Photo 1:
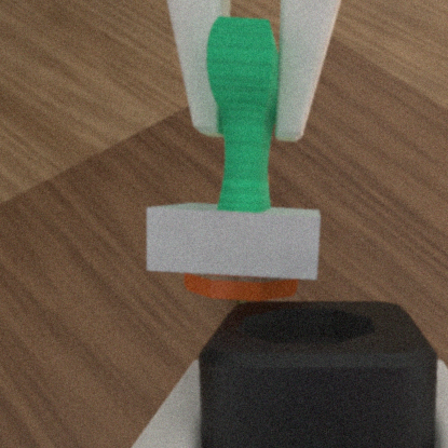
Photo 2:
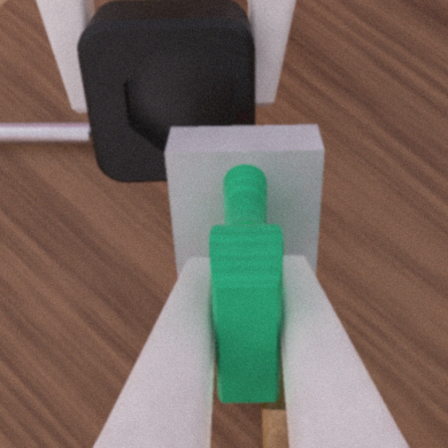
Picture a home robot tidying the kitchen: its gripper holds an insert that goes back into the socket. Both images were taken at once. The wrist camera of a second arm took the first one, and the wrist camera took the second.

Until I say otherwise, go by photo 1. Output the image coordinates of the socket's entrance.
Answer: [307, 324]
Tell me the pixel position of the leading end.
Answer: [243, 288]
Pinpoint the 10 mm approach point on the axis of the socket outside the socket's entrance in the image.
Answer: [306, 278]
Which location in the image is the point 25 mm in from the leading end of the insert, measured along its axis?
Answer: [247, 190]
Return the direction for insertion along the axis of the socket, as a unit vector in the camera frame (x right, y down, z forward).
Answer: [0.00, 0.99, 0.15]
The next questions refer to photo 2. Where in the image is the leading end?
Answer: [245, 179]
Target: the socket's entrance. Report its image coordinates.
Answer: [180, 103]
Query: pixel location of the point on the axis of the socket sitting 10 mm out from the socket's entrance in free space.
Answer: [178, 120]
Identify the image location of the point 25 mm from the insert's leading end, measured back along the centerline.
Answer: [245, 232]
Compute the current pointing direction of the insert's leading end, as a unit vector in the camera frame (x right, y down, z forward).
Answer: [-0.01, -0.52, 0.85]
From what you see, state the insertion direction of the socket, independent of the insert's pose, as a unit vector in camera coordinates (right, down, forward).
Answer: [-0.06, -0.52, 0.85]
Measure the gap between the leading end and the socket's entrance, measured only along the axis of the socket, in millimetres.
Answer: 3.4
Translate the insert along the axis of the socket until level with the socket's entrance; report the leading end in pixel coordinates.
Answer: [244, 172]
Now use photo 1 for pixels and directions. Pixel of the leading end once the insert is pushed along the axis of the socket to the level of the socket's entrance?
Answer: [243, 301]
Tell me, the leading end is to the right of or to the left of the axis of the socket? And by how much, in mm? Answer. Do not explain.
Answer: 14.7 mm left
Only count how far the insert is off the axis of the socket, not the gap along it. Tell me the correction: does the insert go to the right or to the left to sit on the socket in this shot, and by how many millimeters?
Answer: To the right, 14.7 millimeters
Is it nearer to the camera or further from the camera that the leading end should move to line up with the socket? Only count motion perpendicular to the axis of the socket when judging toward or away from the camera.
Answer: Nearer
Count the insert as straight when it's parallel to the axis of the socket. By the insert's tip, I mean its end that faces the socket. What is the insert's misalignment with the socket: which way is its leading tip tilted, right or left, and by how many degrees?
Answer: Left, 3.2 degrees
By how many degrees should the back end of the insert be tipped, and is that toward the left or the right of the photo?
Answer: 3.2°, toward the left.
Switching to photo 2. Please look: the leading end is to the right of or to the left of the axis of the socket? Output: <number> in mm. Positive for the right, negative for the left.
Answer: +17.0
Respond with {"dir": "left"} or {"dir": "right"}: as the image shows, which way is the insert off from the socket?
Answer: {"dir": "right"}
